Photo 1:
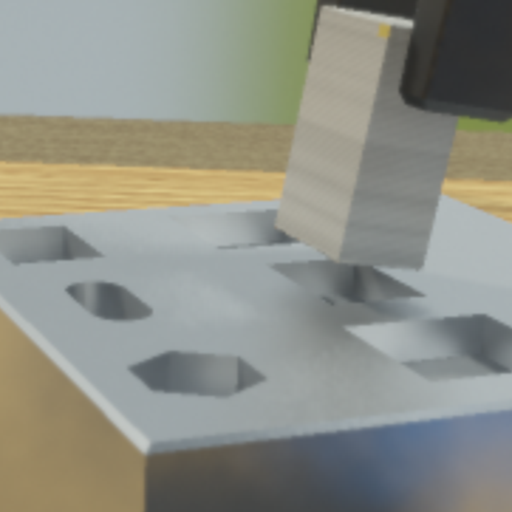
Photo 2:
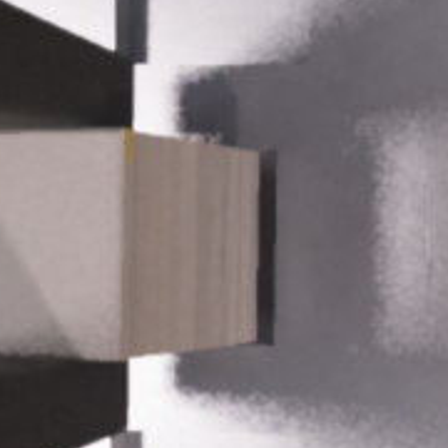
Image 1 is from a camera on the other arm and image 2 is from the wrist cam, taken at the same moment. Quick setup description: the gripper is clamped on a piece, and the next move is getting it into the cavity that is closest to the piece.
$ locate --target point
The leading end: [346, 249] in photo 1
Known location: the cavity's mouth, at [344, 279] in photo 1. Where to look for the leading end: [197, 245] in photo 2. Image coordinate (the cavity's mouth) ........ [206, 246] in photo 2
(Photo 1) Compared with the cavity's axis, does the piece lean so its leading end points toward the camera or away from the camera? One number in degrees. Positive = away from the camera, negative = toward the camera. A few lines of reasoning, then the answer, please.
If it were straight, the piece would be seen about 75° from end-on
It's seen about 80° from end-on
Its rear end leans 80 - 75 = 5° away from the camera, so its leading end points toward the camera
Final answer: -5
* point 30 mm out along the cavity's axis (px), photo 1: [361, 32]
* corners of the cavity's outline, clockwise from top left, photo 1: [265, 264], [354, 257], [427, 296], [331, 304]
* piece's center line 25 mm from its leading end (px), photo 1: [392, 44]
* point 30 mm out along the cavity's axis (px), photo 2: [116, 244]
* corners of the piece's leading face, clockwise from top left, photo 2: [140, 153], [260, 152], [257, 341], [136, 336]
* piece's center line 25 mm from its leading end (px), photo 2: [66, 243]
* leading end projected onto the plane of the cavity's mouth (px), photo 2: [207, 245]
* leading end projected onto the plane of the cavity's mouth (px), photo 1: [344, 279]
